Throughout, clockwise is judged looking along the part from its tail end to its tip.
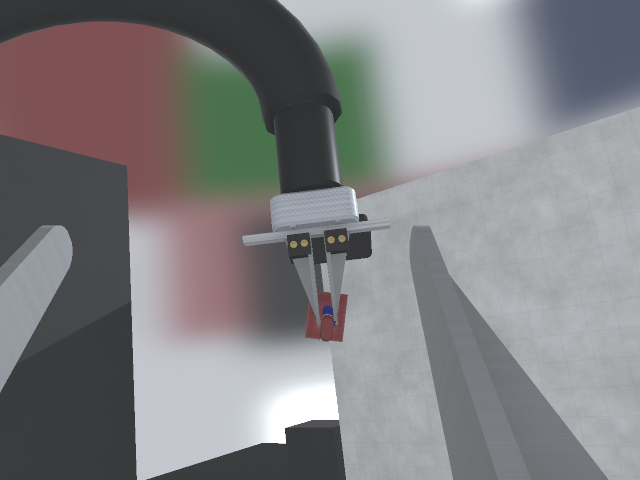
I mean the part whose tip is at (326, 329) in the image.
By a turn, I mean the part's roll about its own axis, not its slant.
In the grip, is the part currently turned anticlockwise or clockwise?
anticlockwise
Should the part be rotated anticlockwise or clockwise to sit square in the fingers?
clockwise
